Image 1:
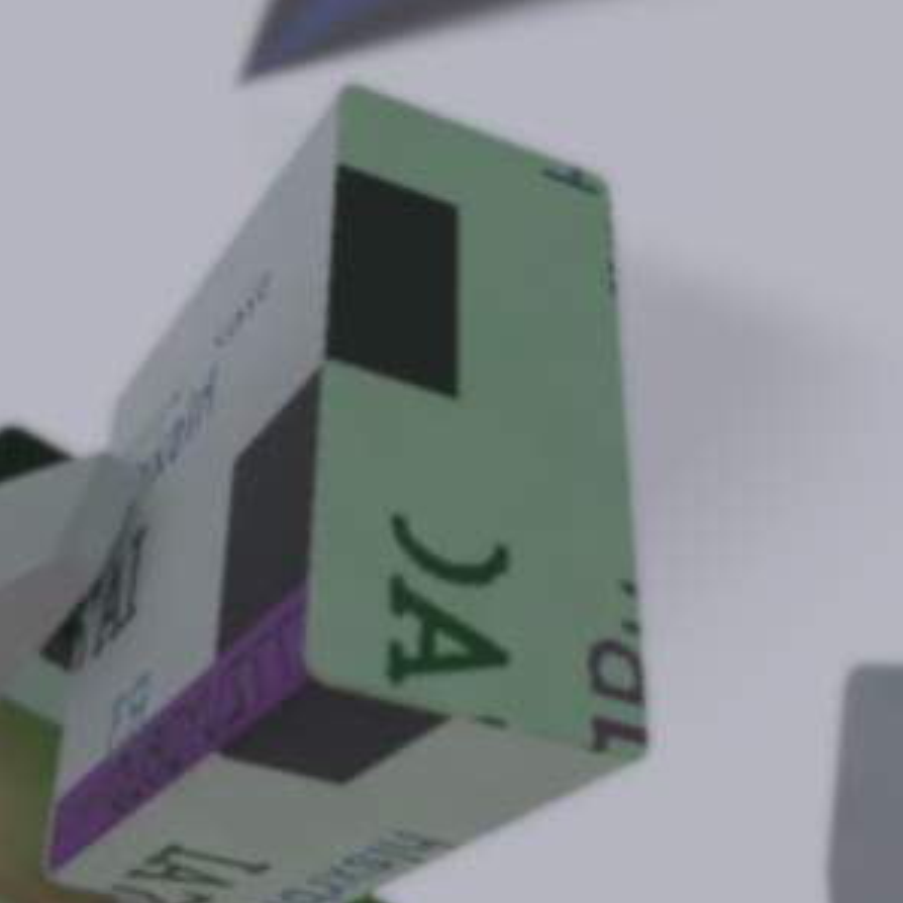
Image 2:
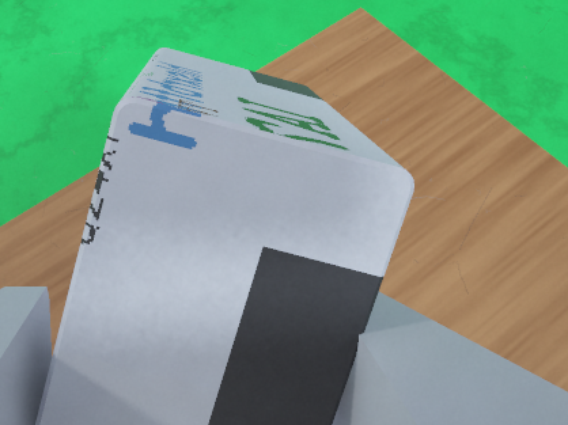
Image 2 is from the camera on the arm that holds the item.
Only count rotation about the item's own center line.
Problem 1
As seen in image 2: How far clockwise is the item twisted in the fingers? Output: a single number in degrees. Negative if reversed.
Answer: 15.0
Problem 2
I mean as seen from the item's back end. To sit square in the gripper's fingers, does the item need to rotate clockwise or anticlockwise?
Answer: Anticlockwise
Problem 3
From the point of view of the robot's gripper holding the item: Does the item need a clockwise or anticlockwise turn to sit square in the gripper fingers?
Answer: Anticlockwise
